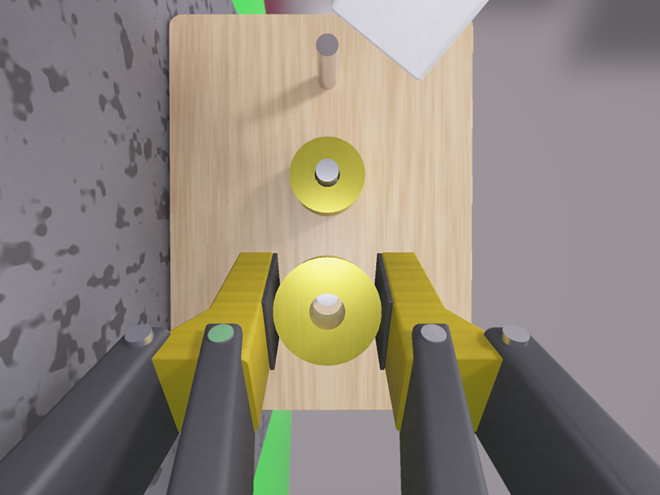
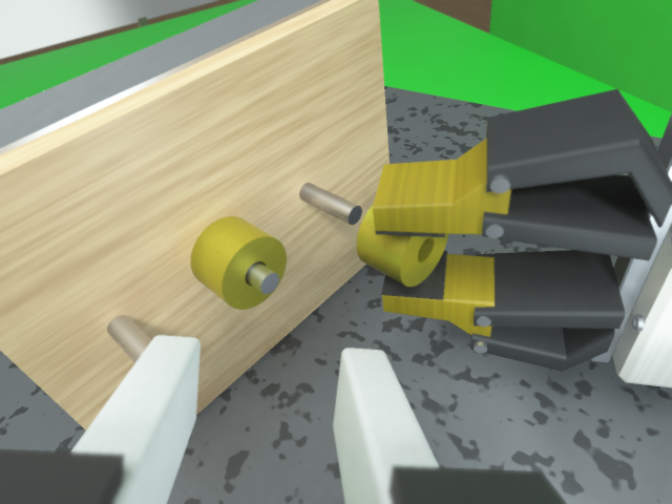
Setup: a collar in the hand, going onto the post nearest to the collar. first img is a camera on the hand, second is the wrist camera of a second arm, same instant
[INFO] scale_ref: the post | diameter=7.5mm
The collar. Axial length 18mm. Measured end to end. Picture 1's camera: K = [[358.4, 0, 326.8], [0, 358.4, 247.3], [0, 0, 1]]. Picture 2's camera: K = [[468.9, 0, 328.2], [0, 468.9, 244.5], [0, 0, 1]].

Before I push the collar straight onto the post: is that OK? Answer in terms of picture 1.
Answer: Yes. It's lined up and straight, so guide it straight on.
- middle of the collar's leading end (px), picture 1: (327, 300)
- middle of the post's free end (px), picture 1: (327, 294)
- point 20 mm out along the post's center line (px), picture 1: (326, 304)
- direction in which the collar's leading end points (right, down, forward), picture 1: [0.00, -0.01, 1.00]
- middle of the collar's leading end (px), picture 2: (381, 228)
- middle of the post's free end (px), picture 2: (355, 215)
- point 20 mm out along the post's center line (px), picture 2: (399, 236)
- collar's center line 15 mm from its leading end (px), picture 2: (417, 245)
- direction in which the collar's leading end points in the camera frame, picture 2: [-0.71, -0.39, 0.58]
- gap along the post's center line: 12.3 mm
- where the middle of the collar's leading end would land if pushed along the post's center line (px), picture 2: (354, 215)
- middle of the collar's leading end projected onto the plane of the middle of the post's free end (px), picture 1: (327, 294)

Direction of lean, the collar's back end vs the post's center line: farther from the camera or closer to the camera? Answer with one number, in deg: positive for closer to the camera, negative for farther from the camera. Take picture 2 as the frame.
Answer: 0
